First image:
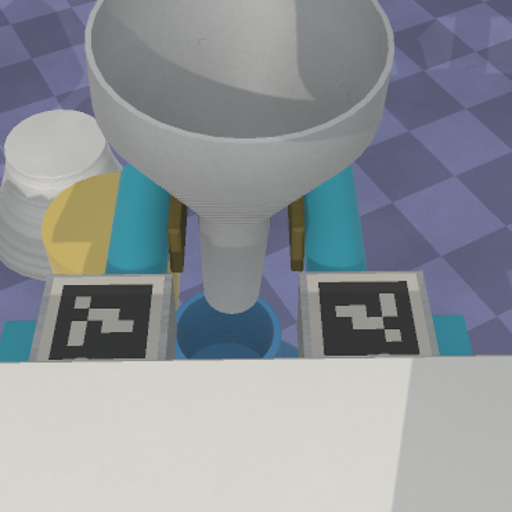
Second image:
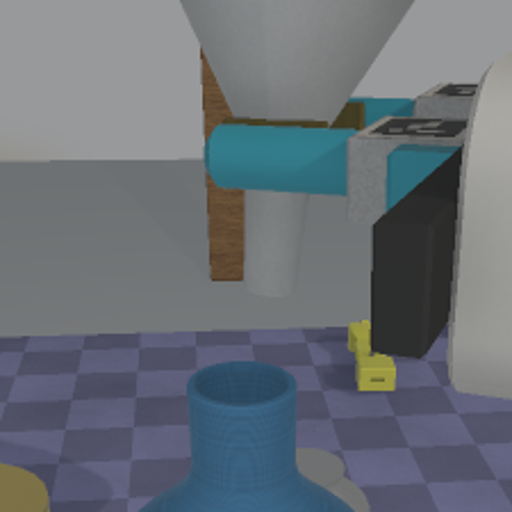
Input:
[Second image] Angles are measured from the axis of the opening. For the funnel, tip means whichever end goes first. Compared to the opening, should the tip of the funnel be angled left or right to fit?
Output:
Right.
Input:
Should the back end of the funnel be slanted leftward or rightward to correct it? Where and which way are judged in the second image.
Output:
It should be slanted leftward.
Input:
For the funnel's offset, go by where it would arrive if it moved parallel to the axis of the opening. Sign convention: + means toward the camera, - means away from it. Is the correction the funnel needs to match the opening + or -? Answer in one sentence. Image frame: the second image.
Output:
The correction is -.
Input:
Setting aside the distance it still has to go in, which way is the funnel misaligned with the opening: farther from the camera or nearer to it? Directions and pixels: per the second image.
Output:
Nearer
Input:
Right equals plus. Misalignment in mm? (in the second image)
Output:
5.7 mm
